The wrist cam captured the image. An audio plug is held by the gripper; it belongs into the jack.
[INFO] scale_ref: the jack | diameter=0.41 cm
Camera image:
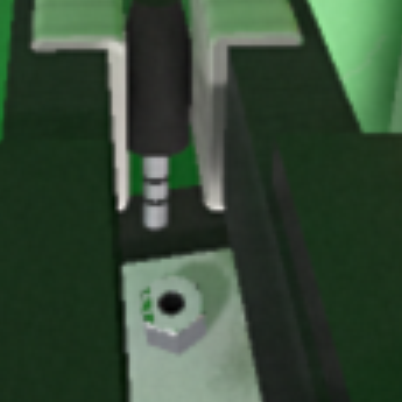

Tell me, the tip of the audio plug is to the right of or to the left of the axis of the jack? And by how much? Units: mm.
Left, 1 mm
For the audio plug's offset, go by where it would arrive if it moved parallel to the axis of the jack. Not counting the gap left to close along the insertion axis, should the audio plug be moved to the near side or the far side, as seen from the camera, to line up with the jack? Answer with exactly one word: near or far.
near
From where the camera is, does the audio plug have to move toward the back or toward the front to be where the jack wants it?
front
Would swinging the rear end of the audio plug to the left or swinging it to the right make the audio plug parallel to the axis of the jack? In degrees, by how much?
Left, 8°
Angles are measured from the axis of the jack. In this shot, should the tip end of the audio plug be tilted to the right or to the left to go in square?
It should be tilted to the right.
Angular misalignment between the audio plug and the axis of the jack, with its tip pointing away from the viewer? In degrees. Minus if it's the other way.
-21
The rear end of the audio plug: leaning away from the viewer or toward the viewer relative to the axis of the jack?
Away
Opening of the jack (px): [171, 303]
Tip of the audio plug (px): [154, 223]
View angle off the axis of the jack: 30°
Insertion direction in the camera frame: [0.13, 0.67, 0.73]
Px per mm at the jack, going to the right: 6.9
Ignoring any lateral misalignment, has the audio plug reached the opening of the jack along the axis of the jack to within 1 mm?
No
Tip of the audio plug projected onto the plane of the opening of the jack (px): [161, 263]
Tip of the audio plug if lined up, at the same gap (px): [165, 264]
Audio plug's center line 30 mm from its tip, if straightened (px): [133, 91]
